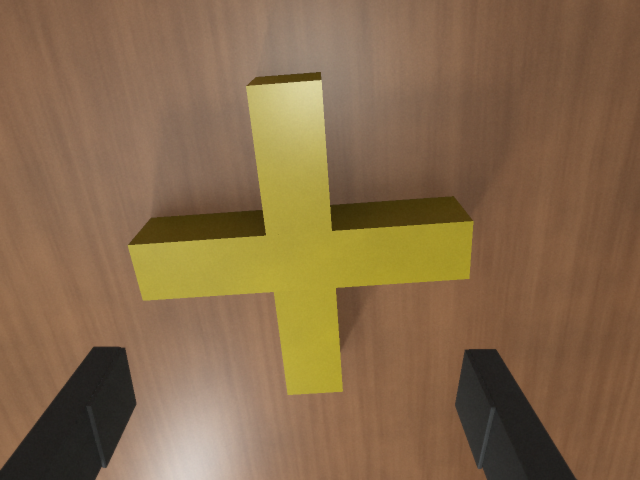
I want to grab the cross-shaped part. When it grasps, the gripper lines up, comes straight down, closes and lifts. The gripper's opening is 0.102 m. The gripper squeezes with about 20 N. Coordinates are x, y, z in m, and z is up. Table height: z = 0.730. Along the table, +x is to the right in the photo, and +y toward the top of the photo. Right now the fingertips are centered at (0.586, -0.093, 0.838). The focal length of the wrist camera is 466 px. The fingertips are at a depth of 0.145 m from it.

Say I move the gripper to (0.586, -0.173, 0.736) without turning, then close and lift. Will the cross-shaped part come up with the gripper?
Yes.
